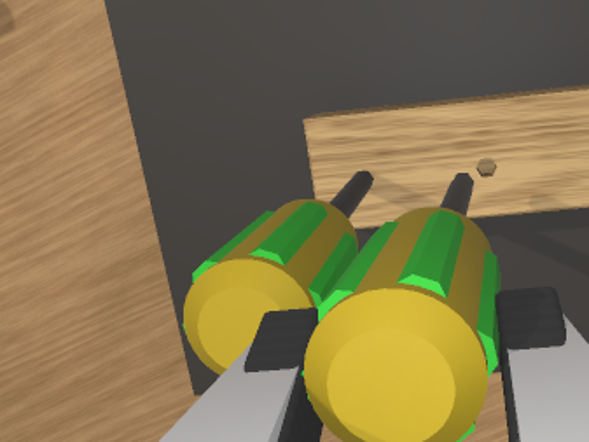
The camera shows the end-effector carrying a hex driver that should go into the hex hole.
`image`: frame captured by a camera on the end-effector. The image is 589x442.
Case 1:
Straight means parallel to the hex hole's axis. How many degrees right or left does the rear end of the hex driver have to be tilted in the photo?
2° right.
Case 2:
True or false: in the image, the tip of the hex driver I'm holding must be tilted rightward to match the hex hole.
False
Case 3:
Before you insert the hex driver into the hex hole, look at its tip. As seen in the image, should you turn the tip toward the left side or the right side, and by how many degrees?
The left side, 2 degrees
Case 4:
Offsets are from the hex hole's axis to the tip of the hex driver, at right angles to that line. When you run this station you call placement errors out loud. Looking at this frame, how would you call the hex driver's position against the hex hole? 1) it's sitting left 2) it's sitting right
1
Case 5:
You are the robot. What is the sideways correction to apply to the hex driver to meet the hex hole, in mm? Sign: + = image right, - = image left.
+6 mm
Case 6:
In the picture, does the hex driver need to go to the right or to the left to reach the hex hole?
It needs to go to the right.
